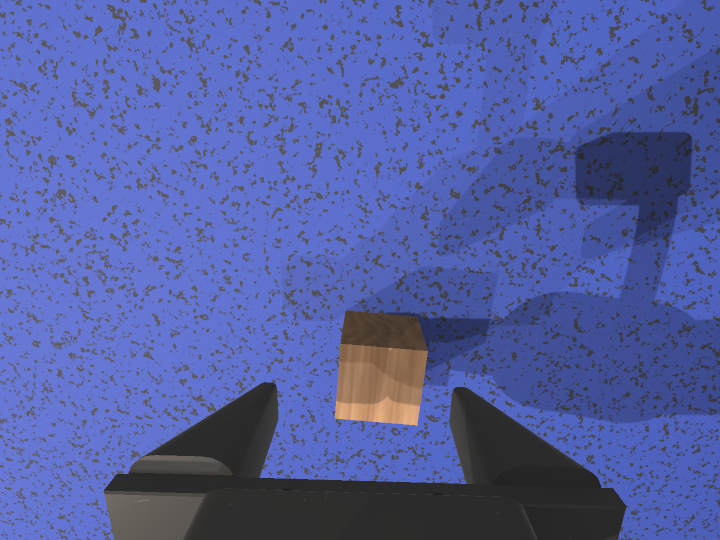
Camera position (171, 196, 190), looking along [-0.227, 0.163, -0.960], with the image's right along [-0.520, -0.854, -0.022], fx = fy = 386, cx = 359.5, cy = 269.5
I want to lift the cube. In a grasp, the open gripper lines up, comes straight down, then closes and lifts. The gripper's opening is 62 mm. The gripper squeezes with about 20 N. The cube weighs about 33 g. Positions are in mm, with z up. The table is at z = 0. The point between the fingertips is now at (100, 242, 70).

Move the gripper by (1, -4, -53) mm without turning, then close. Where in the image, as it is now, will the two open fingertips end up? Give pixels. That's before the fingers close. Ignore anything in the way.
(308, 330) and (435, 333)

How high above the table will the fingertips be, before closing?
17 mm

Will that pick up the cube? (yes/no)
yes

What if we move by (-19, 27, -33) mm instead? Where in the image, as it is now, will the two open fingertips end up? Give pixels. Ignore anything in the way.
(269, 415) and (403, 418)

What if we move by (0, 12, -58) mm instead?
(284, 343) and (407, 346)

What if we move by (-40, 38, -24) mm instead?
(272, 471) and (407, 475)
